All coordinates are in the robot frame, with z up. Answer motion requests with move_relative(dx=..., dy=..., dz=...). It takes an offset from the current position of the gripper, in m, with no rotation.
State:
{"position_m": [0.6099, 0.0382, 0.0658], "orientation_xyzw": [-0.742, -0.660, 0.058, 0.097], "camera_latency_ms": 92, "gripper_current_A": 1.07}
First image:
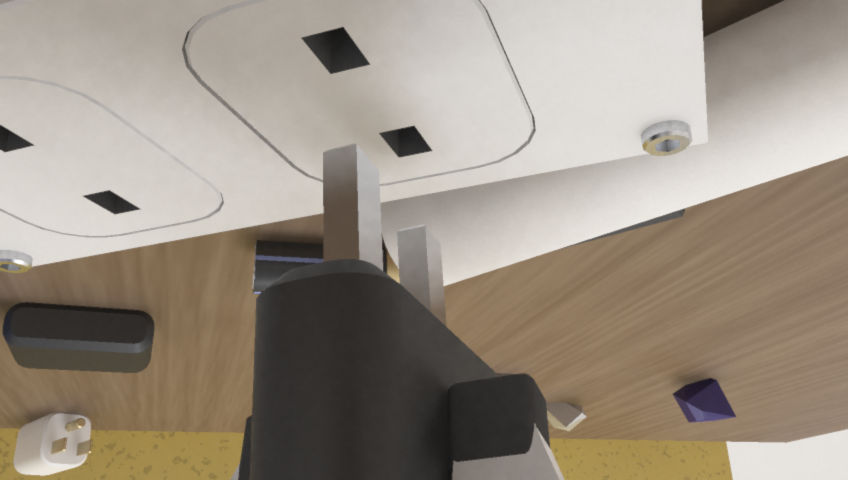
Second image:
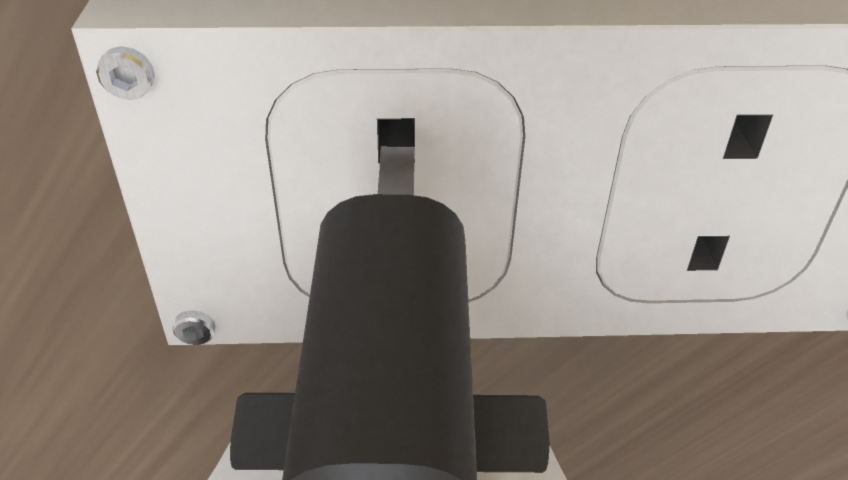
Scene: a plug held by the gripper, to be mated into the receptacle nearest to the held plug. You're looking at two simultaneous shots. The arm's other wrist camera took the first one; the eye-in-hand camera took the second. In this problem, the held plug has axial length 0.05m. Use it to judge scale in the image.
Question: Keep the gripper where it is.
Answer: move_relative(dx=0.0000, dy=0.0000, dz=0.0000)
